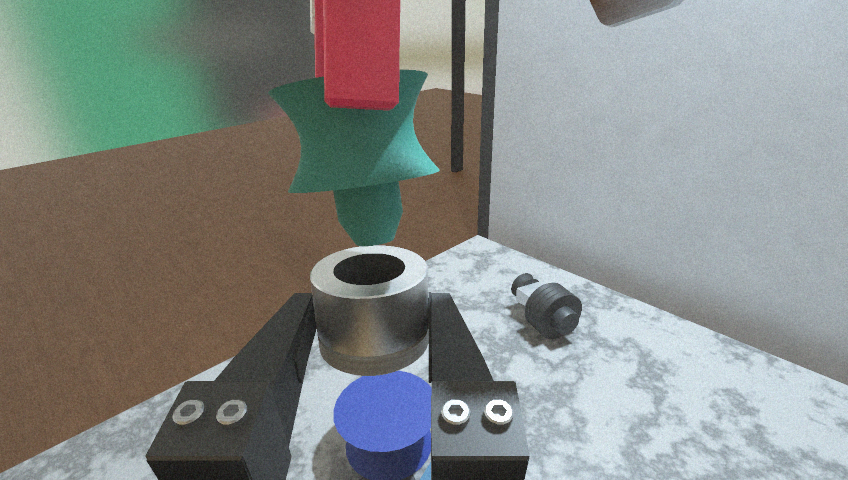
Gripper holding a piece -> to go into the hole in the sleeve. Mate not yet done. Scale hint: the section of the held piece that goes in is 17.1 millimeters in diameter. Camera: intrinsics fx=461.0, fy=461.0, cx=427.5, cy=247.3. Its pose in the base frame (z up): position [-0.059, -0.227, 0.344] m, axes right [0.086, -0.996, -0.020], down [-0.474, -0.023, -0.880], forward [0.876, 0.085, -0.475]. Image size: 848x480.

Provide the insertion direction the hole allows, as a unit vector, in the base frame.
[-0.08, 0.00, -1.00]

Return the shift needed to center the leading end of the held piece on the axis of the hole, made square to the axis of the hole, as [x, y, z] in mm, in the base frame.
[-1.0, 1.8, 0.1]

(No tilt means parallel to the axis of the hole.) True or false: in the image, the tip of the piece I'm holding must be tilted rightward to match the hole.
False

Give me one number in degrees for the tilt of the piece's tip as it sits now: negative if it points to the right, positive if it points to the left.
-5°

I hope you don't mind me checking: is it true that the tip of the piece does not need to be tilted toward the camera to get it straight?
Yes

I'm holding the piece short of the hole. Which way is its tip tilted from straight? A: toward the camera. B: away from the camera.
A

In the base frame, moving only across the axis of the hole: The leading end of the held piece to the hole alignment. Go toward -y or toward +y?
+y
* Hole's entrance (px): (369, 268)
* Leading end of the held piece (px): (374, 241)
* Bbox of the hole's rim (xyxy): [333, 253, 405, 285]
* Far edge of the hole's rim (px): (368, 253)
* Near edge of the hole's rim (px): (370, 284)
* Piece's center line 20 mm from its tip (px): (362, 166)
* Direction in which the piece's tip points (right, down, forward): [0.13, 0.96, 0.23]
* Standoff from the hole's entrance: 0.75 cm
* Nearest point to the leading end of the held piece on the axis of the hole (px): (367, 242)
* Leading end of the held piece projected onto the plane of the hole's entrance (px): (376, 266)
